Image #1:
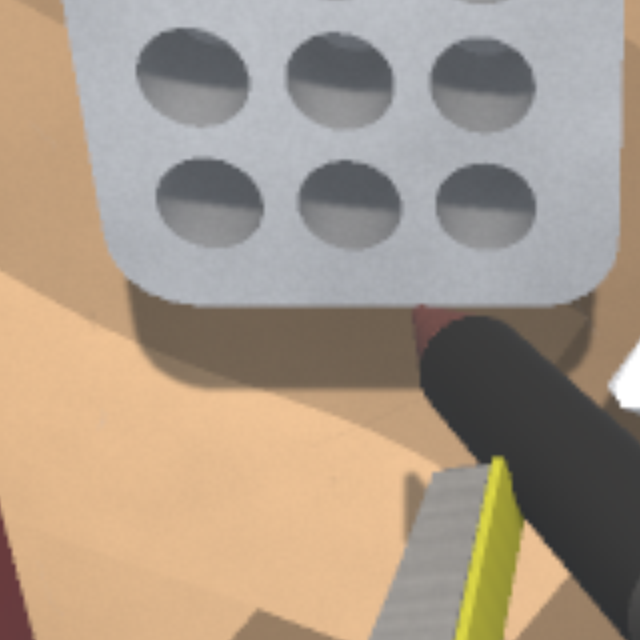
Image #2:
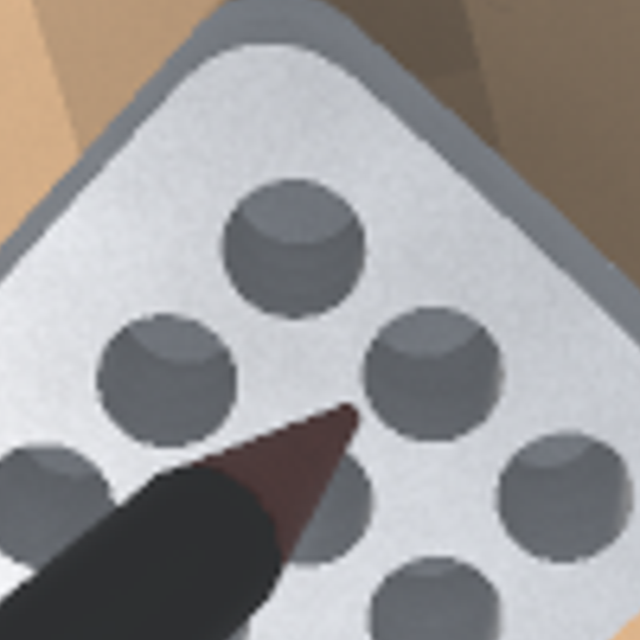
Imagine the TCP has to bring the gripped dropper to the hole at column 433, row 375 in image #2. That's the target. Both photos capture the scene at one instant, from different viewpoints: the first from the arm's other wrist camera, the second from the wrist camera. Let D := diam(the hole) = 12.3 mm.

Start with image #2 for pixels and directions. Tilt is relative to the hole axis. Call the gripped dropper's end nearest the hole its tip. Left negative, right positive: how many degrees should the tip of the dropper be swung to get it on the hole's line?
-23.4°

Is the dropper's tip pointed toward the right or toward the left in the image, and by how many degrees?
Toward the right, 23.4°

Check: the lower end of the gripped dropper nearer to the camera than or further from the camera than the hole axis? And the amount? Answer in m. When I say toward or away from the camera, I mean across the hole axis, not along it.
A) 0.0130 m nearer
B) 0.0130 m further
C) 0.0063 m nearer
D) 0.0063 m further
C

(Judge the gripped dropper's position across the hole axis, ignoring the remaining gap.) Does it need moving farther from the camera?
Yes.

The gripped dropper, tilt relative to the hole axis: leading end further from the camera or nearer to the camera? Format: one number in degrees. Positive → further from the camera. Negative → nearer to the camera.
-0.7
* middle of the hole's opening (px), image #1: (350, 205)
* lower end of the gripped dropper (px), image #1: (421, 313)
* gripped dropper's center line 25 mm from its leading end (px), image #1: (477, 372)
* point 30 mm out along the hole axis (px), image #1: (332, 339)
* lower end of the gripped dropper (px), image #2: (348, 416)
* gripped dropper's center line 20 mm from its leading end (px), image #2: (230, 521)
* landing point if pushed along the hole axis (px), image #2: (348, 309)
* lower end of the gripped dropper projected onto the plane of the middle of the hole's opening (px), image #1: (428, 201)
